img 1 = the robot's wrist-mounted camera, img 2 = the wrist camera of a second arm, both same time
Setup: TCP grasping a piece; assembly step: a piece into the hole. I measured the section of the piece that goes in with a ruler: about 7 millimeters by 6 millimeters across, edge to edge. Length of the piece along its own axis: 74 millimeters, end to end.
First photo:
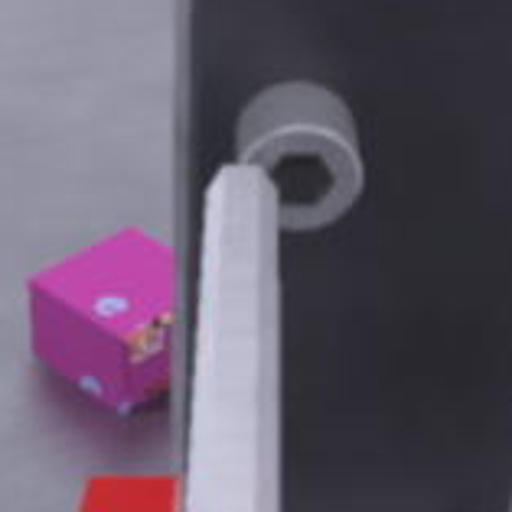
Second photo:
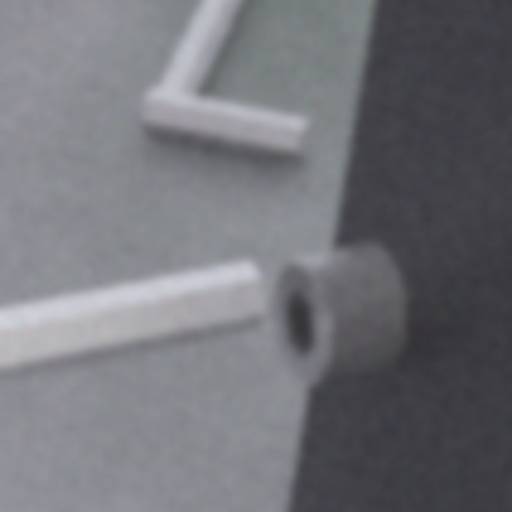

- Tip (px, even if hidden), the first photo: x=242, y=189
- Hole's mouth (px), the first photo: x=299, y=180
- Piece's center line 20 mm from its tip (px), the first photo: x=238, y=307
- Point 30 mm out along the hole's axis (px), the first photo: x=317, y=365
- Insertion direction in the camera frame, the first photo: [-0.04, -0.54, 0.84]
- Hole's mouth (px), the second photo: x=299, y=324
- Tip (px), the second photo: x=255, y=294
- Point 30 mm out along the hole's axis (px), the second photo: x=41, y=385
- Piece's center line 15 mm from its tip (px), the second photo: x=127, y=320
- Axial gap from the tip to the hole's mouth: 2.3 mm
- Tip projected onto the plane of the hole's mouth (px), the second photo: x=274, y=290
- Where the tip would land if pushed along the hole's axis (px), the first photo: x=242, y=177
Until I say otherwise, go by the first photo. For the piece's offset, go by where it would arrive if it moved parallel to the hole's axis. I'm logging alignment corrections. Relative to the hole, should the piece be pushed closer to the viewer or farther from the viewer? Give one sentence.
It should be pushed farther from the viewer.
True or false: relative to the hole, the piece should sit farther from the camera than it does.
True
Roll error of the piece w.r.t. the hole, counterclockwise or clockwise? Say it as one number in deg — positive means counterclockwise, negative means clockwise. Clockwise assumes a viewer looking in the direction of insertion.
2
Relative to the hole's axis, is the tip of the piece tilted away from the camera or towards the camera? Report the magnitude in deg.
0 deg
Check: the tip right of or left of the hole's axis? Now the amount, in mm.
5.8 mm left
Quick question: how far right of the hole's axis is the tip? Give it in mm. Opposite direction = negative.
-5.8
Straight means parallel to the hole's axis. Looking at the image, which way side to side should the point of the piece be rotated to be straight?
Left
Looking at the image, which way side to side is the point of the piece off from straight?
Right
